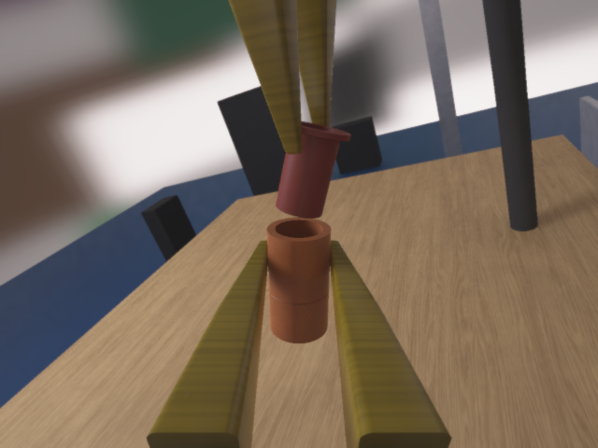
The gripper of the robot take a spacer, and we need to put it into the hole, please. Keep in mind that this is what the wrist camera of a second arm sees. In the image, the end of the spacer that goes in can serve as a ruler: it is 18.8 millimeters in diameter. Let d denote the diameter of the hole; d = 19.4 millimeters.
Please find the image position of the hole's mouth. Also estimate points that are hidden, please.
[299, 228]

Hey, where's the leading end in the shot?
[299, 209]

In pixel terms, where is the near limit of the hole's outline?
[298, 237]

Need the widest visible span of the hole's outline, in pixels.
48 px

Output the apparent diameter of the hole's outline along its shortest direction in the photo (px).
18 px

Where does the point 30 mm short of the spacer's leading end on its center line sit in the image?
[315, 133]

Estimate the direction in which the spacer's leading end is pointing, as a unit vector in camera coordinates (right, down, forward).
[-0.21, 0.92, 0.34]

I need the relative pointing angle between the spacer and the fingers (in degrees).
20.3°

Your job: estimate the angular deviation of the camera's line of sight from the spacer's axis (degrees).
72.1°

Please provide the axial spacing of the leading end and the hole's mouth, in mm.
8.1 mm

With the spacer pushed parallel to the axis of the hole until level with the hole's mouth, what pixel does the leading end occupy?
[299, 228]

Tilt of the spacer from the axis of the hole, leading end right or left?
left

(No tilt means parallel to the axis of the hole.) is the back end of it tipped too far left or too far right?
right

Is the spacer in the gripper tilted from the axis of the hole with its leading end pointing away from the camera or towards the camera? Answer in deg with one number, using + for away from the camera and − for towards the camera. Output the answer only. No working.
-0.6

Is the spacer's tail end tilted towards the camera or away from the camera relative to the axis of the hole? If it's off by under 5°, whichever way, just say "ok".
ok

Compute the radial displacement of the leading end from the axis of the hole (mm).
0.1 mm
